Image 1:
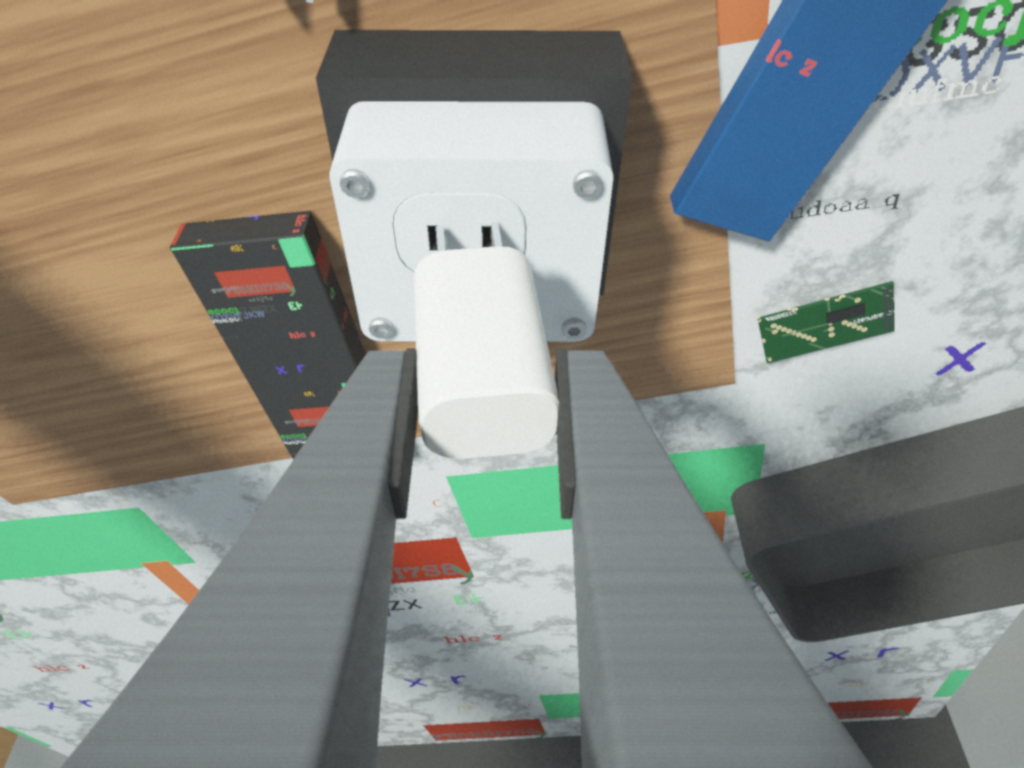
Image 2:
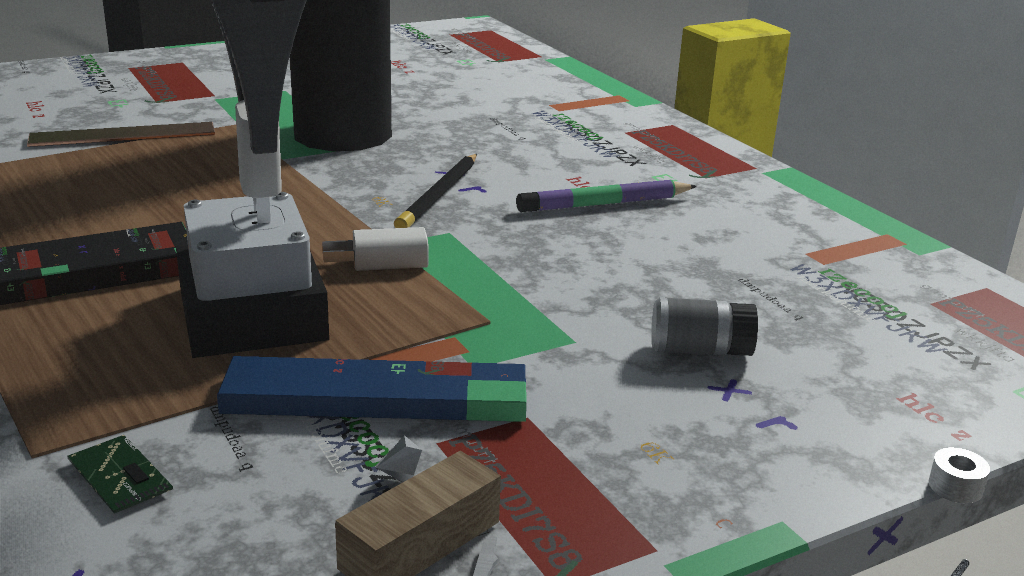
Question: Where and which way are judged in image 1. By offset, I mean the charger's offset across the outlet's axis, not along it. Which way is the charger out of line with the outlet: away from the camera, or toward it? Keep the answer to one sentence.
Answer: It is out of line toward the camera.
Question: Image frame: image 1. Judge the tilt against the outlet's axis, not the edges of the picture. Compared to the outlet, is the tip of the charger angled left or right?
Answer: Left.
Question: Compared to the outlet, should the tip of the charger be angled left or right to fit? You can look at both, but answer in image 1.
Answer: Right.
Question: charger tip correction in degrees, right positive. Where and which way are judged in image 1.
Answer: 6
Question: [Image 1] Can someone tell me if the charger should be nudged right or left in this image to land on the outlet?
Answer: It should be nudged left.
